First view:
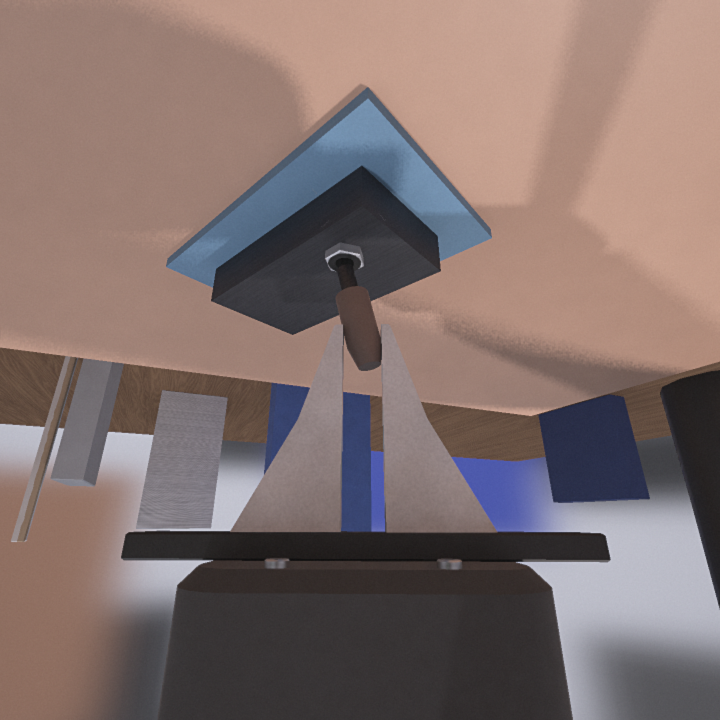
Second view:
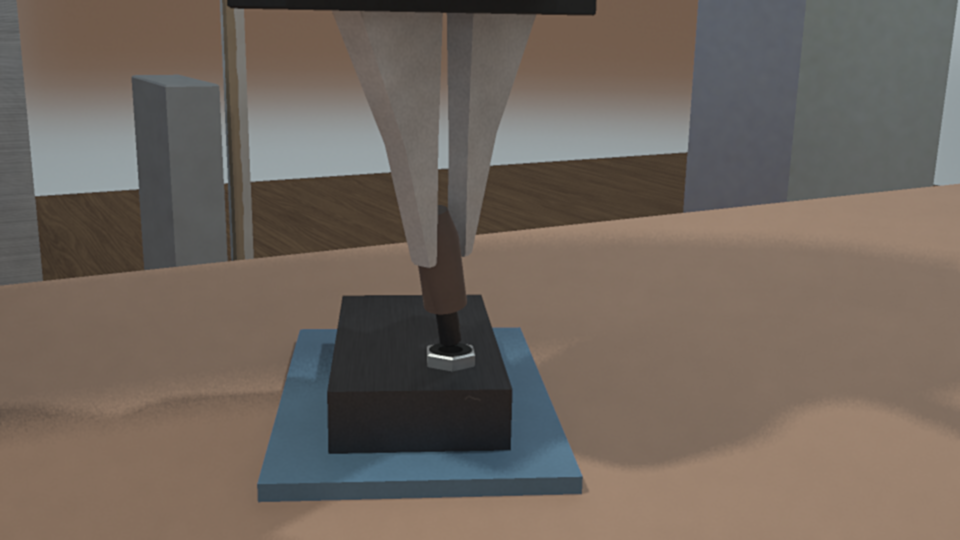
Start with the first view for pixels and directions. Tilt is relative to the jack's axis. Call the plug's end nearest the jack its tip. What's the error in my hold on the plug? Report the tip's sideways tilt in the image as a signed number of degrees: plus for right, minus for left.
-13°
